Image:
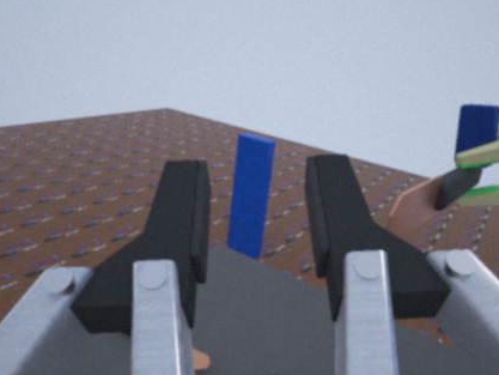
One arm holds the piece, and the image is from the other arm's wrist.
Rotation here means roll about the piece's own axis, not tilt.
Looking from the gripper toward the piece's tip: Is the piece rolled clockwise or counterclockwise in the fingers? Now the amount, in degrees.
Counterclockwise, 9°

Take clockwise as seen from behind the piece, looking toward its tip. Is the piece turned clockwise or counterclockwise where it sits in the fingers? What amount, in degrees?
Counterclockwise, 9°
